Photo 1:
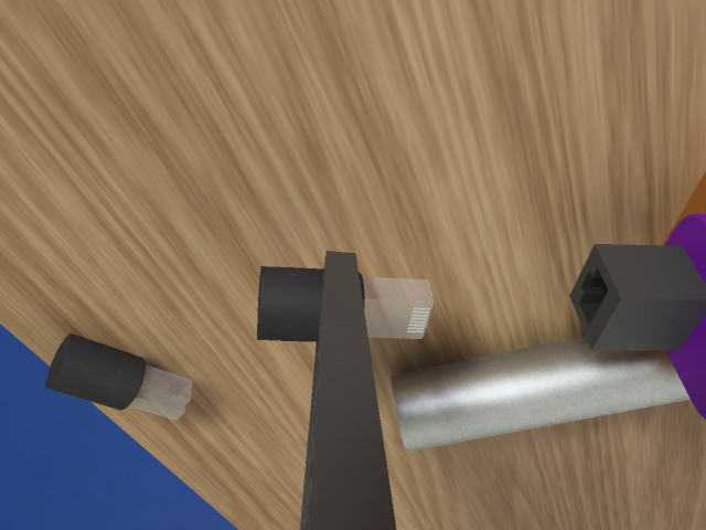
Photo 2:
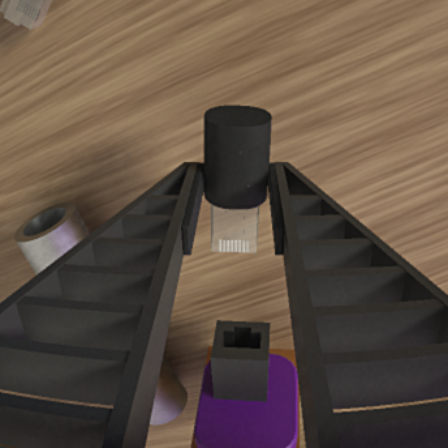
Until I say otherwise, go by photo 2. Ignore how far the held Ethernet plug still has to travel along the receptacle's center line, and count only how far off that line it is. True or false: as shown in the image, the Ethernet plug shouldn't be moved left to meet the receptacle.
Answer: True
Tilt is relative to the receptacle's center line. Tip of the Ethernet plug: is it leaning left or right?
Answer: Left.
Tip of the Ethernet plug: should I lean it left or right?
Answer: Right.
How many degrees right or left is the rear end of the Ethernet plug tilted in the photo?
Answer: 2° right.
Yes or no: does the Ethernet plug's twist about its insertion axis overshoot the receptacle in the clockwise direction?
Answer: No
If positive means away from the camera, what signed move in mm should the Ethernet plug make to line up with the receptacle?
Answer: +3.1 mm
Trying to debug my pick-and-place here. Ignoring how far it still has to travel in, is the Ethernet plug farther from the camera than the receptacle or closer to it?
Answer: Closer
